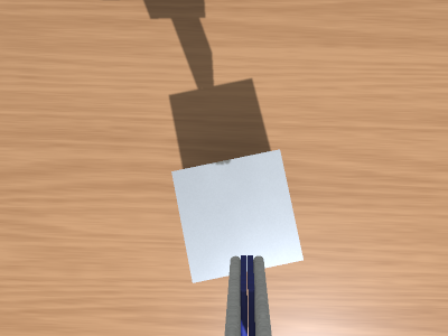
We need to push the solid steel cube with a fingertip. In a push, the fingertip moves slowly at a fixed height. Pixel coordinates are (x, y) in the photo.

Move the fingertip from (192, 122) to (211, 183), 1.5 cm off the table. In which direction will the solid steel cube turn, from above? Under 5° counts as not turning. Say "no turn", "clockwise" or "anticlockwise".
anticlockwise
